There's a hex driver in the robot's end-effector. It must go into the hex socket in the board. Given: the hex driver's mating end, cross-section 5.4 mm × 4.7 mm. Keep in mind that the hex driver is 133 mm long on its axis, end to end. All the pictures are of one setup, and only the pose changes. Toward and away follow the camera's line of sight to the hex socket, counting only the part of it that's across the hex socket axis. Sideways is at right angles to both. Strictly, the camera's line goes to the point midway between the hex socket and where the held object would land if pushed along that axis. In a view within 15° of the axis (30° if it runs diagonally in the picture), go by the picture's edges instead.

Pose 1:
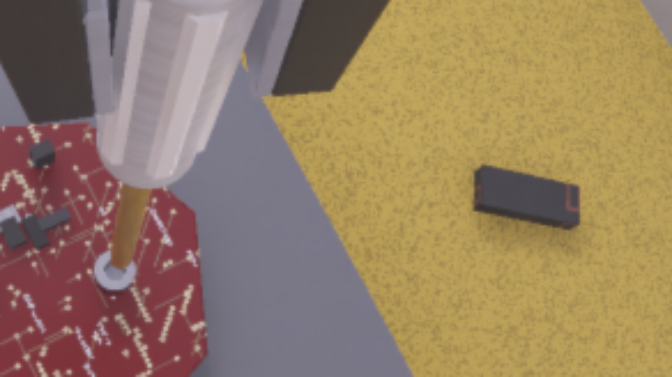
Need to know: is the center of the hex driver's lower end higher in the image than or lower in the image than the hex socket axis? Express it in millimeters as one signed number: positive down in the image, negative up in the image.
4.4

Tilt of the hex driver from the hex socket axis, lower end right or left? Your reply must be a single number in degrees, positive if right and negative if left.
0

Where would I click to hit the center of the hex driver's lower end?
(120, 259)

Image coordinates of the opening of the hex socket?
(114, 269)

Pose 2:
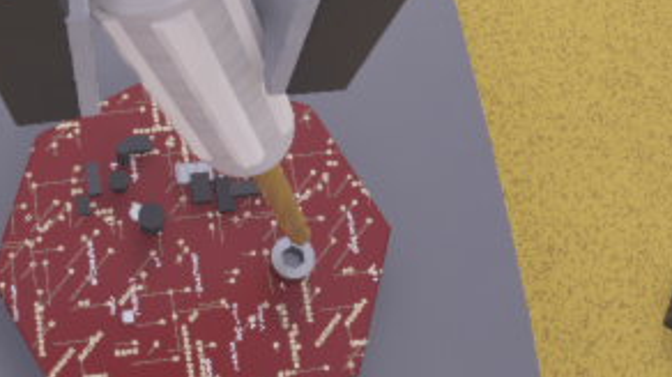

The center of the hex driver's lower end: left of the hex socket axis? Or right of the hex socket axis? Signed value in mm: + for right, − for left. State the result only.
-0.9

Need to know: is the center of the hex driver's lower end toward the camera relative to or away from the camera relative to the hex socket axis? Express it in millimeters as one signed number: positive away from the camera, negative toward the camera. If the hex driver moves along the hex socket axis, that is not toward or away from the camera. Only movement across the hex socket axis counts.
1.1

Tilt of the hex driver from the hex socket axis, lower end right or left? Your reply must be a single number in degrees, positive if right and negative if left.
12

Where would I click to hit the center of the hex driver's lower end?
(300, 236)

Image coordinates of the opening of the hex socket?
(293, 257)

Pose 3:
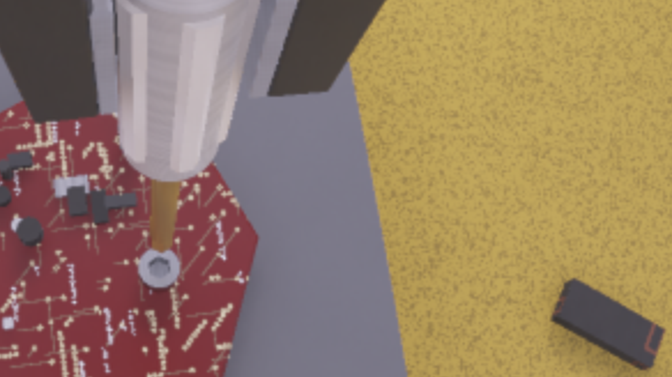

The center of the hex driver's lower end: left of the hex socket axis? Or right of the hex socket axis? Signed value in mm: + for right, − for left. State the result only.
0.0

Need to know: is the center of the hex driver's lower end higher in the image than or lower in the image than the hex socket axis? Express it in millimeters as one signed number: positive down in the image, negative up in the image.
0.0

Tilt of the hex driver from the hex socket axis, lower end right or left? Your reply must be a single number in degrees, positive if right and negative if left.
0

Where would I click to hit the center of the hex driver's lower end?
(161, 242)

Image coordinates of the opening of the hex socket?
(159, 267)

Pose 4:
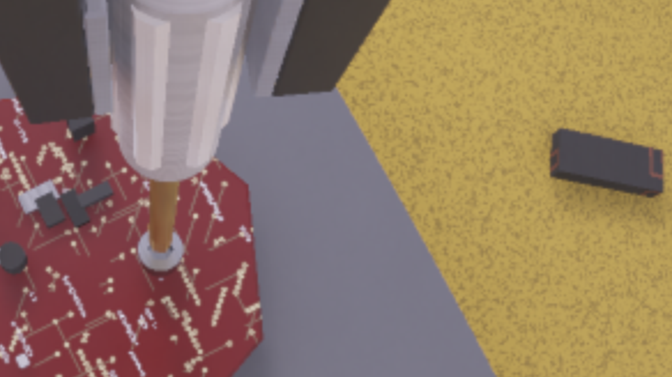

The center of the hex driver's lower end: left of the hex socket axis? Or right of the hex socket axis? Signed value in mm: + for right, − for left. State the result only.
-0.2

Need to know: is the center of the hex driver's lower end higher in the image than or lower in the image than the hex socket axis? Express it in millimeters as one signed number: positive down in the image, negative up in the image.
0.1

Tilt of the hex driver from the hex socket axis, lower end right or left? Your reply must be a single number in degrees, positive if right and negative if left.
0

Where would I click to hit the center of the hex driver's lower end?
(160, 242)

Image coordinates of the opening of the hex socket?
(160, 248)

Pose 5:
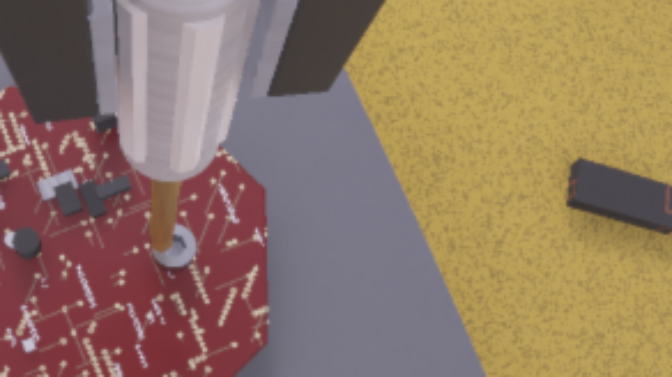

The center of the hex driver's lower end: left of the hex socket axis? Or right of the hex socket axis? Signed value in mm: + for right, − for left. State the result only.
-3.2

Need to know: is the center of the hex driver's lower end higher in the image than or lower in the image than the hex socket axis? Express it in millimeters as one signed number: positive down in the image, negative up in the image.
1.4

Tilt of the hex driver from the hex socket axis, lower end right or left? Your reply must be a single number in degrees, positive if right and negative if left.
0

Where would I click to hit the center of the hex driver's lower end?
(161, 242)

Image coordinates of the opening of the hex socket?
(173, 245)

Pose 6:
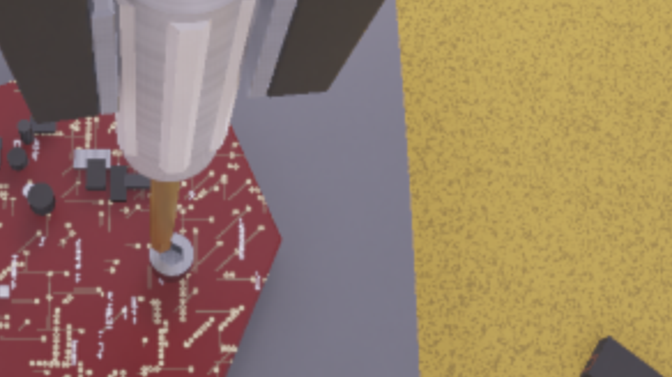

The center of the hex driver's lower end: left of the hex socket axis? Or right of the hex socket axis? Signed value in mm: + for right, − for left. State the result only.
-2.8

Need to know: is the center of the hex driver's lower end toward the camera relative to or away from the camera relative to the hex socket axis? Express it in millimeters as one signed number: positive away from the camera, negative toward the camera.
-0.3

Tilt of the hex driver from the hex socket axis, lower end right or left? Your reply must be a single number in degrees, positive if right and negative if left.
0

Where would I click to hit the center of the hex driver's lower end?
(160, 242)

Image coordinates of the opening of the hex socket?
(171, 254)

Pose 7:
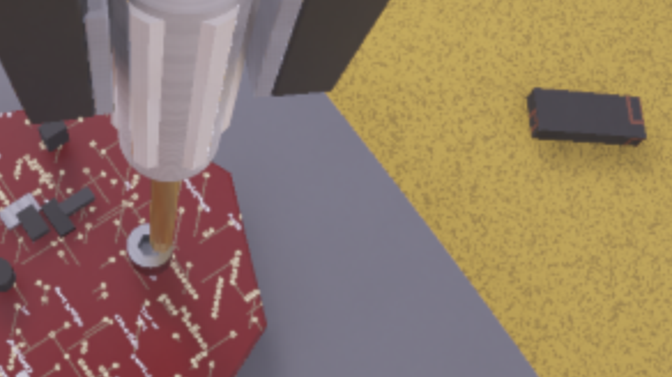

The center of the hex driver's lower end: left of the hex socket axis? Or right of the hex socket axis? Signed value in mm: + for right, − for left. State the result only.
2.4

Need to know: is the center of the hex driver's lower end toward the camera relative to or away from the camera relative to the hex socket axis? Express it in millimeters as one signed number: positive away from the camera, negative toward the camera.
0.4

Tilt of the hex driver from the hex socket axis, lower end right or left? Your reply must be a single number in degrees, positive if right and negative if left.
-1

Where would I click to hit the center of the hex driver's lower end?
(160, 242)

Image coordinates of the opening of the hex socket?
(150, 245)

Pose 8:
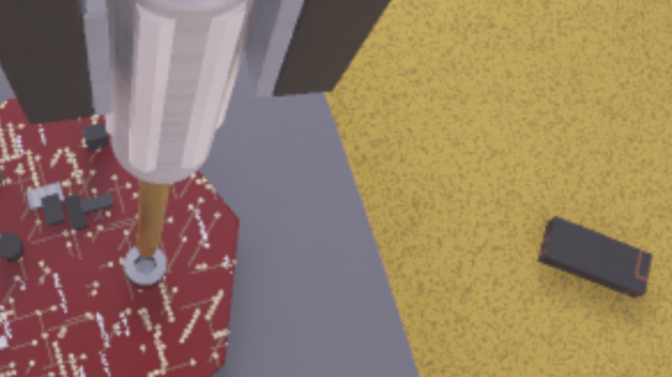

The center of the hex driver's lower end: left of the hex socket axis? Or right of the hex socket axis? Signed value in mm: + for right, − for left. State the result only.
0.4

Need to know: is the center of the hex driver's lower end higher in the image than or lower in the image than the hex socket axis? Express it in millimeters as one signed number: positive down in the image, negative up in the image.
1.4

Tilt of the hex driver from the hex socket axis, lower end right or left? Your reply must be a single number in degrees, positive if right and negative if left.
-2

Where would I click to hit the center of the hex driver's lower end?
(146, 247)

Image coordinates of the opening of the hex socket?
(145, 264)
